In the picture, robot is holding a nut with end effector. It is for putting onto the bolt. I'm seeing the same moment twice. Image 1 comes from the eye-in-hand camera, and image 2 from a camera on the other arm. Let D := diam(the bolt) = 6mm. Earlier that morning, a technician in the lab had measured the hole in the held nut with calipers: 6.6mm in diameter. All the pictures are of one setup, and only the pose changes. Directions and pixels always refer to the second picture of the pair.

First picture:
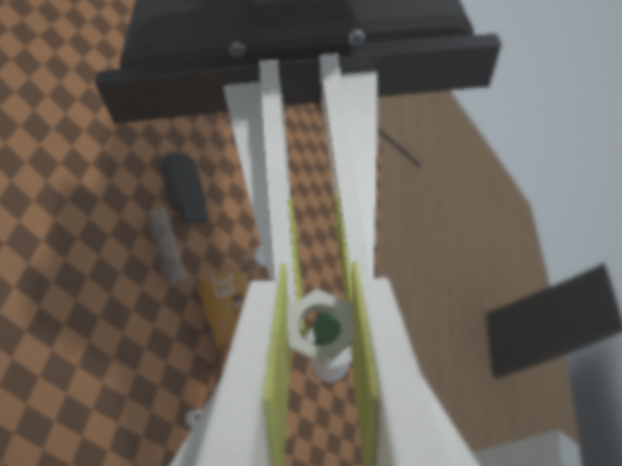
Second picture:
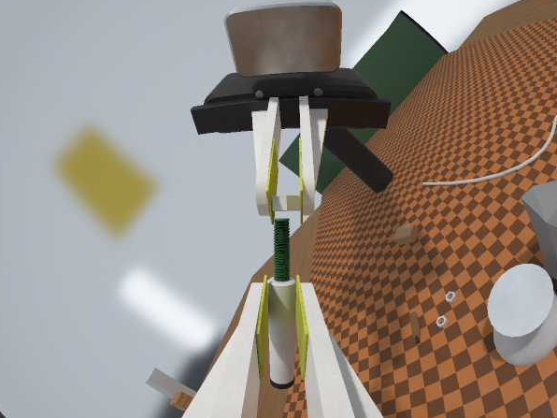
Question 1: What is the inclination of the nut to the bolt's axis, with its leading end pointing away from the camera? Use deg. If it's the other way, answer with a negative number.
0
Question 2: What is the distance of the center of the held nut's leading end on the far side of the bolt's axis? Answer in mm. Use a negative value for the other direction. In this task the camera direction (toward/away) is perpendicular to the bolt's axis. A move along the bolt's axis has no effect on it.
+0.9
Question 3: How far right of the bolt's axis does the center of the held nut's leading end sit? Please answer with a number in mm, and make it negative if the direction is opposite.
+1.7
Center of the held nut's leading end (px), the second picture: (286, 210)

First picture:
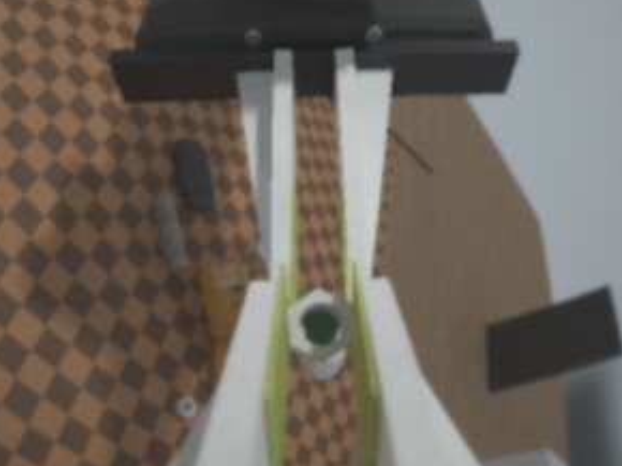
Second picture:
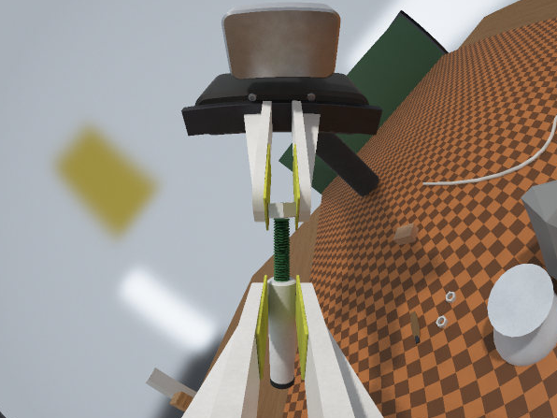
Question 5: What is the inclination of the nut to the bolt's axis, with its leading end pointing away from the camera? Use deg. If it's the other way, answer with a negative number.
+1
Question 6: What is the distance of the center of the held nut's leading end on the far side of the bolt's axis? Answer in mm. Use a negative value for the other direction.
+1.5
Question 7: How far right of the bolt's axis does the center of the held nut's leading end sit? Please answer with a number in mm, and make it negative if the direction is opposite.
+0.2
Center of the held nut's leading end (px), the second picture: (282, 217)
